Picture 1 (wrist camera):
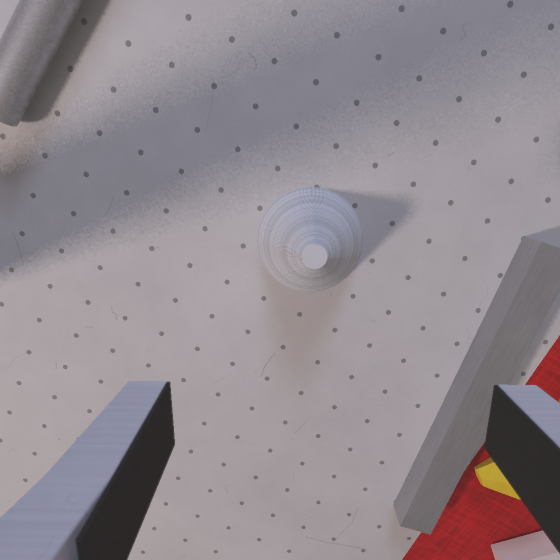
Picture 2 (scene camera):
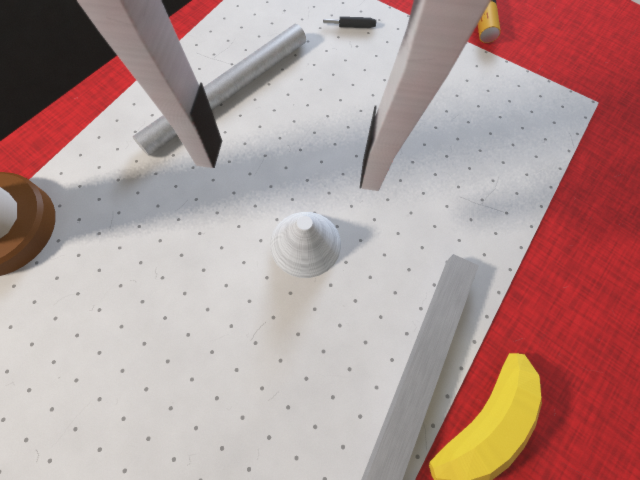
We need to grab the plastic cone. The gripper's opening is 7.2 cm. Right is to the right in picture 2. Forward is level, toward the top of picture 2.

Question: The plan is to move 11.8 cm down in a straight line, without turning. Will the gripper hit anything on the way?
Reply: No
